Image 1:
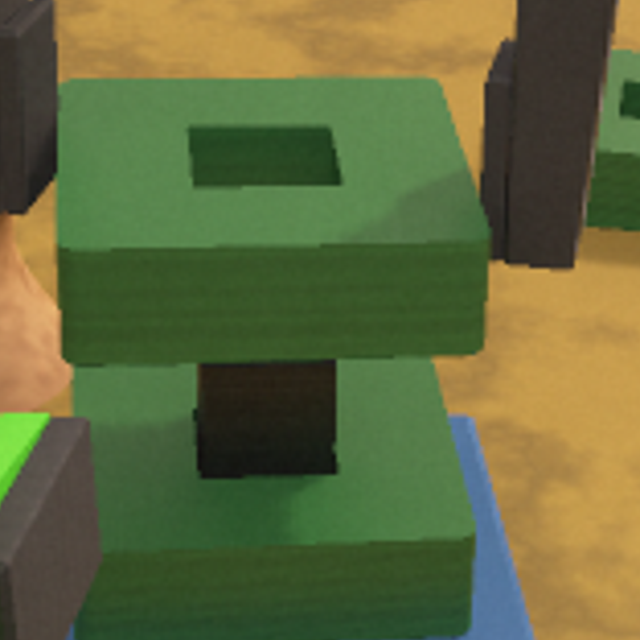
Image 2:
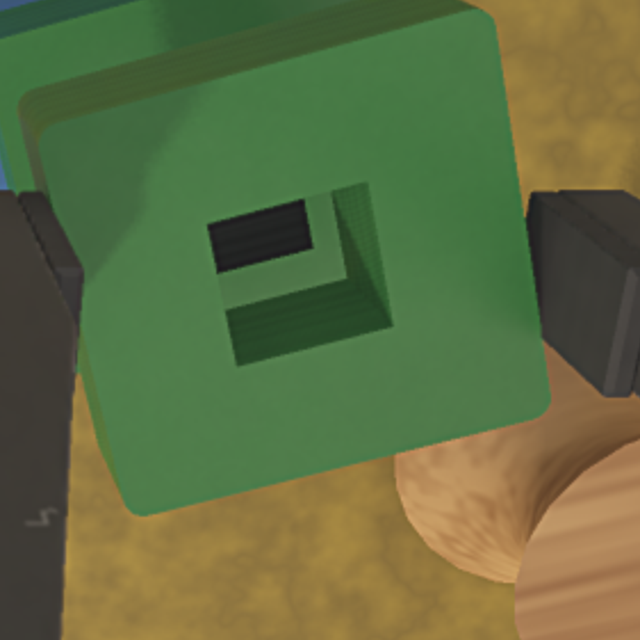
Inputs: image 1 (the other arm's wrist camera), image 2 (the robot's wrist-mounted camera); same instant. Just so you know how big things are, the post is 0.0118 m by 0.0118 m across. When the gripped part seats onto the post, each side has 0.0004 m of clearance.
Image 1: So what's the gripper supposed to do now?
It's lined up and straight, so push it straight on.
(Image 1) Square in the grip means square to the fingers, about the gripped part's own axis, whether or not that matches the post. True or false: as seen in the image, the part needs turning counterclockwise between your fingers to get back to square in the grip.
False
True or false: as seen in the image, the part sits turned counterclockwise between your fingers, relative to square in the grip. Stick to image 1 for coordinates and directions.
True
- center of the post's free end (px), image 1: [265, 334]
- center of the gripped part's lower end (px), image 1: [263, 267]
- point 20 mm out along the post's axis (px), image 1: [266, 126]
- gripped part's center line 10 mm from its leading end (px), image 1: [263, 162]
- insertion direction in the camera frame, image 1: [-0.07, 0.87, 0.49]
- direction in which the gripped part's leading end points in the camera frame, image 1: [-0.06, 0.87, 0.49]
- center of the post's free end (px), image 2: [235, 205]
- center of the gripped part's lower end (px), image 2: [260, 230]
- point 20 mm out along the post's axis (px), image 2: [309, 289]
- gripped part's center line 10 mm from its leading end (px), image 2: [298, 272]
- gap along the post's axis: 7 mm
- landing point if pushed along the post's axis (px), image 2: [238, 205]
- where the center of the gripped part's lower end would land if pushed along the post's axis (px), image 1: [263, 334]
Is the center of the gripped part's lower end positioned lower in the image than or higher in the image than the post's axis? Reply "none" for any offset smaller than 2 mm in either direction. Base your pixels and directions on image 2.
none
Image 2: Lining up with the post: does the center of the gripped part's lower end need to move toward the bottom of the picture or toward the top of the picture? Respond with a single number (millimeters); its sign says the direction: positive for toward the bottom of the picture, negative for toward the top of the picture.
0
